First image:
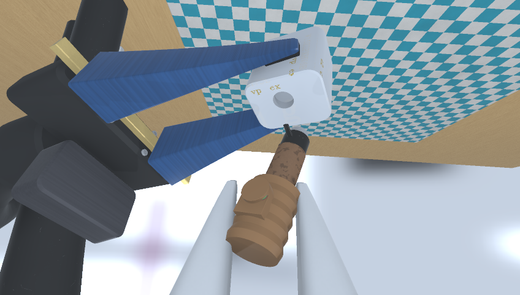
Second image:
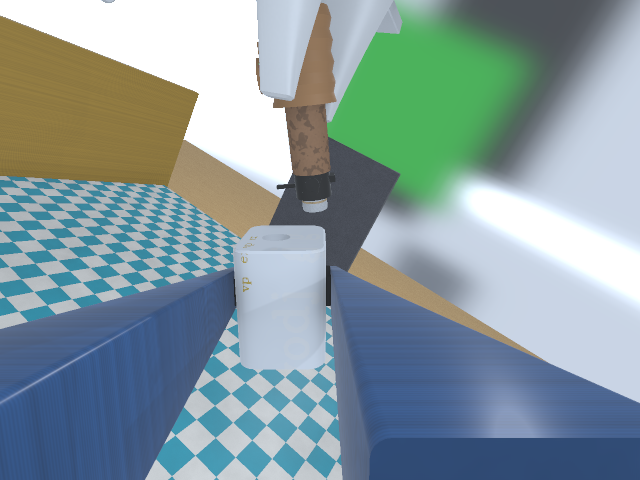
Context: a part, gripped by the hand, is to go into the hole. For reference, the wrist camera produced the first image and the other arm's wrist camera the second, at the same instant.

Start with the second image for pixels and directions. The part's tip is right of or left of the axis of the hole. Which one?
Right

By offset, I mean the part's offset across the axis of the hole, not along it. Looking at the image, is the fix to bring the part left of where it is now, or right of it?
The fix is to bring it left.

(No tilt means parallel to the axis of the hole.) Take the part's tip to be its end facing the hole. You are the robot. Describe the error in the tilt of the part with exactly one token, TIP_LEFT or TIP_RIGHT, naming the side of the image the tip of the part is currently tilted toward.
TIP_RIGHT

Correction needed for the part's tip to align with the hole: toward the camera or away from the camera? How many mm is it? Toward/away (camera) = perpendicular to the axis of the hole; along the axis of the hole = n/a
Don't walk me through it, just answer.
Toward, 4.2 mm

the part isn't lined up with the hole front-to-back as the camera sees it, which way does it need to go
forward, toward the camera

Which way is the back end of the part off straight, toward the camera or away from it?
Toward the camera, by 8°.

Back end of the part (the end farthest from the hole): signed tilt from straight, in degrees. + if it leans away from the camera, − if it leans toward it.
-8°
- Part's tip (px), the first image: [299, 133]
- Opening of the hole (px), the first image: [283, 100]
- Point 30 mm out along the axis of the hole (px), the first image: [274, 141]
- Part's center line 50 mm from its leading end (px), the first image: [267, 212]
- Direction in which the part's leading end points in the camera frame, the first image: [0.36, -0.69, 0.63]
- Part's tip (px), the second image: [315, 208]
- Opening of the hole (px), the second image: [276, 237]
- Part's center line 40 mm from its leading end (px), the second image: [304, 100]
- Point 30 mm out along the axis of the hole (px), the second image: [273, 158]
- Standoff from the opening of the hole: 10.5 mm
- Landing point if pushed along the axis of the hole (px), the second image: [315, 234]
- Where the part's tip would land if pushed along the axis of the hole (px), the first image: [301, 119]

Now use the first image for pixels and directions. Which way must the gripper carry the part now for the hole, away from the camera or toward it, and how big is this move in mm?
Toward the camera, 11.7 mm.

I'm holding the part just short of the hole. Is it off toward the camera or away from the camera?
It's off away from the camera.
